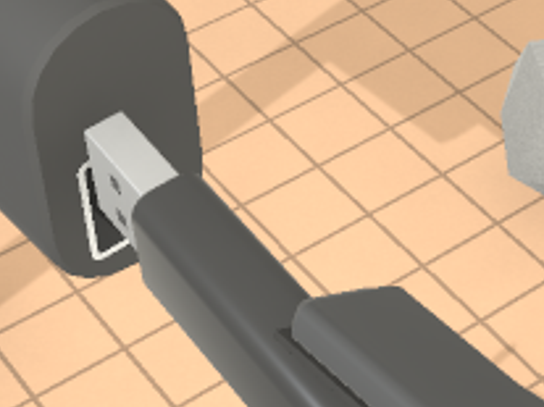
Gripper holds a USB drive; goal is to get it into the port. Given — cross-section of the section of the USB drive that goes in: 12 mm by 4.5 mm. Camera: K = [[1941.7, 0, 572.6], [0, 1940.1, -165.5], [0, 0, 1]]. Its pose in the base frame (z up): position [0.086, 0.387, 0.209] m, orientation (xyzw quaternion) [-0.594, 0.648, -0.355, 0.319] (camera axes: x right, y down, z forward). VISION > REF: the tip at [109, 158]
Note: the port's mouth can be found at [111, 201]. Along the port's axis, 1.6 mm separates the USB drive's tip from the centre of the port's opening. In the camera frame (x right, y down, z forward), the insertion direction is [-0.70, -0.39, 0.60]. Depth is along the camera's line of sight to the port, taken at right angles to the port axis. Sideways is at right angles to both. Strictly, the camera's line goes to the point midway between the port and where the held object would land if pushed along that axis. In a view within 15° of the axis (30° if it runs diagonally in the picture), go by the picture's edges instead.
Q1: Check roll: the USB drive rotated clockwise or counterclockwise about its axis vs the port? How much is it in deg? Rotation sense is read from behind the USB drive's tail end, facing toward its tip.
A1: 3 deg counterclockwise
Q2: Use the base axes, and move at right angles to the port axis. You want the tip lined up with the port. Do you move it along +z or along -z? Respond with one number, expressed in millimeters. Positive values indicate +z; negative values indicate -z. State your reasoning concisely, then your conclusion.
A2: Move toward the bottom of the picture ≈ 3.1 mm, along [-0.56, 0.69, -0.45]
Move to the far side ≈ 6.7 mm, along [0.29, -0.35, -0.89]
z: 3.1 × -0.45 + 6.7 × -0.89 = -7.4 mm
Answer: -7.4
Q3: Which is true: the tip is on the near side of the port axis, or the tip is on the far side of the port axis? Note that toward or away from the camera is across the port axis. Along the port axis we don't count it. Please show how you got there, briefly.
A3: Tip at [109, 158], port at [111, 201]
Gap along the axis ≈ 1.6 mm
Pushed straight in, it lands at [101, 151]
Its miss has a component of 41.7 px to the near side
Scale that way ≈ 6.24 px/mm
Offset = 41.7 / 6.24 = 6.7 mm
Answer: near side
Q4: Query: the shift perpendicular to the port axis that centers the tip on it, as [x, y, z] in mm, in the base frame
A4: [0.1, -0.2, -7.4]
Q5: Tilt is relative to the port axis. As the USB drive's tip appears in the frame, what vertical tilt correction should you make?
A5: Tip tilted down
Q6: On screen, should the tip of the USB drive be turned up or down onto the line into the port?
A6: down
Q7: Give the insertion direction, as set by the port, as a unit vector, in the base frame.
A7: [0.78, 0.63, 0.00]
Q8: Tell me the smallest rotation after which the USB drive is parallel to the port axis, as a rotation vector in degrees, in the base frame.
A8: [-3, 3, 4]
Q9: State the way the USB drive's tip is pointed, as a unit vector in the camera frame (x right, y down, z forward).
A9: [-0.65, -0.48, 0.59]
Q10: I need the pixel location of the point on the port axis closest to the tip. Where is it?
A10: [119, 209]
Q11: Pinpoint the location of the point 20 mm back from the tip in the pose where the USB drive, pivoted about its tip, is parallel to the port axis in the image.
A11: [222, 258]
